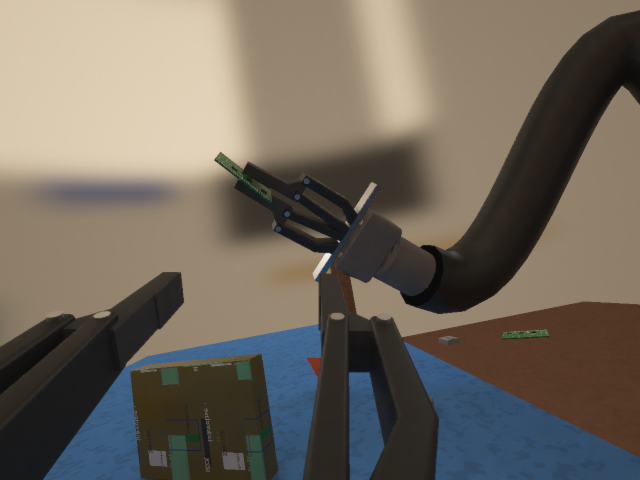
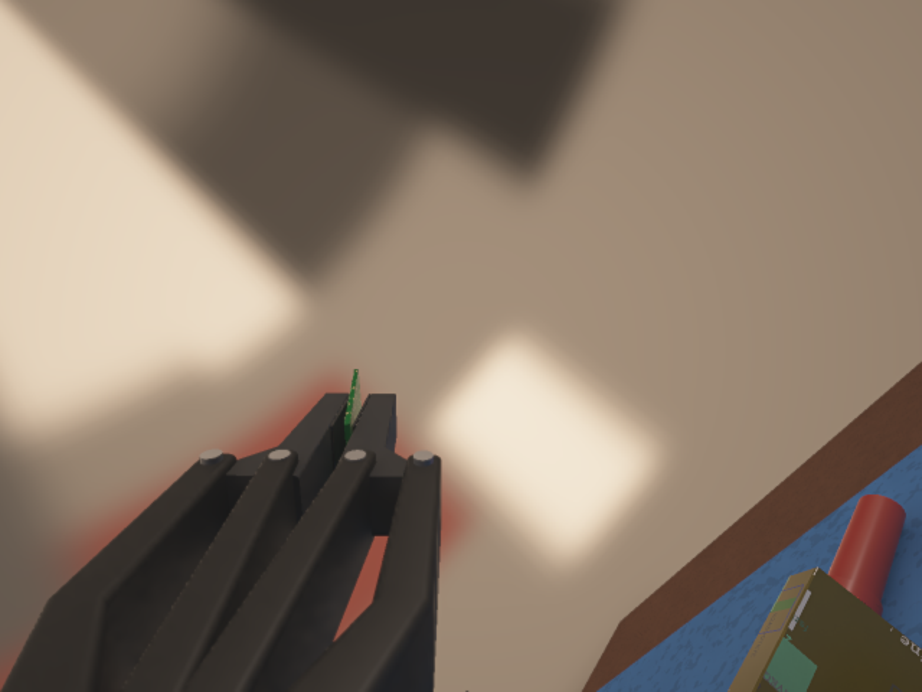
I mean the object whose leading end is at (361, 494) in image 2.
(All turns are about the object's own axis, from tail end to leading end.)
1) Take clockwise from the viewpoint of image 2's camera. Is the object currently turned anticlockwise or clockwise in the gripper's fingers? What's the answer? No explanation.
anticlockwise
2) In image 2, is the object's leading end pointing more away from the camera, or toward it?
away
